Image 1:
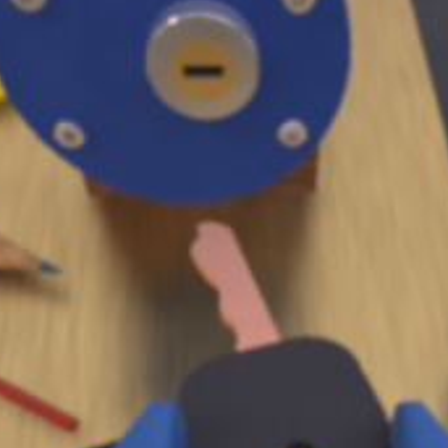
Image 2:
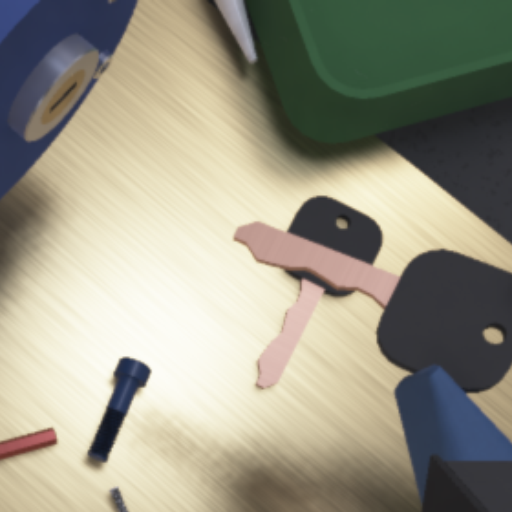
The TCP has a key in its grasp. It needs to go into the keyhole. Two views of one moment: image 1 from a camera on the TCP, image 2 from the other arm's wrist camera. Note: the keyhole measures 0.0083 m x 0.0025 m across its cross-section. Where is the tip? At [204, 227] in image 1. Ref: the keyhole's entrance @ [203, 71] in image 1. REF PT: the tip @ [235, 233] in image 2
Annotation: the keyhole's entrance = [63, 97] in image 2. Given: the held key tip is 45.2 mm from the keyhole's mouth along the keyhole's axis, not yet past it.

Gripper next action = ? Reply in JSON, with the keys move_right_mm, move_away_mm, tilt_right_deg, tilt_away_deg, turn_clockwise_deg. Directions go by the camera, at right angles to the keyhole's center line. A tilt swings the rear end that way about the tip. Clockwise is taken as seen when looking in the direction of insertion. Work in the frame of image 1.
{"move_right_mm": -0.2, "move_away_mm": 2.3, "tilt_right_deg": -13, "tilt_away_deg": 13, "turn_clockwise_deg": 3}
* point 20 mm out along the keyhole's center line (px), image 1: [203, 138]
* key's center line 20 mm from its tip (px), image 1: [234, 300]
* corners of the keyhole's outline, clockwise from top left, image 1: [182, 65], [223, 65], [224, 76], [183, 76]
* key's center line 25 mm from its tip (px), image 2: [355, 281]
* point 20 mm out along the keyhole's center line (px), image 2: [136, 159]
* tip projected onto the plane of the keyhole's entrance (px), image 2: [65, 90]
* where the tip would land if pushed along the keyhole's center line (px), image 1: [204, 60]
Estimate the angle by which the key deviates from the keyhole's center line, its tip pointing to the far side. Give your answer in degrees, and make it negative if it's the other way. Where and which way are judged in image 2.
6
